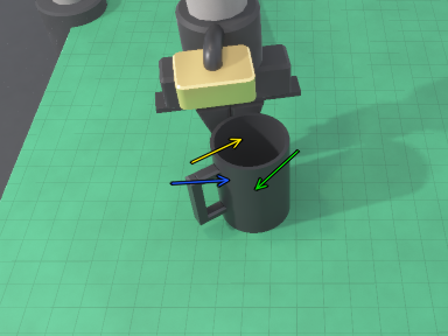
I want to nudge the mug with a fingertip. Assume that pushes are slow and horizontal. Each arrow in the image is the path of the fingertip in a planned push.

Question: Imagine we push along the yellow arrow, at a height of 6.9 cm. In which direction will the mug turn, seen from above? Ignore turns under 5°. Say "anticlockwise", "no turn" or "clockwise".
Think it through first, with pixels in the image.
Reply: The push goes from [191, 162] to [240, 139].
In the image, it goes mostly right.
The center of mass is at [247, 181]. Projected to the push's height, it's at [245, 160].
The push's line passes above the center of mass.
Pushing right, above the center of mass, turns it clockwise.
Answer: clockwise
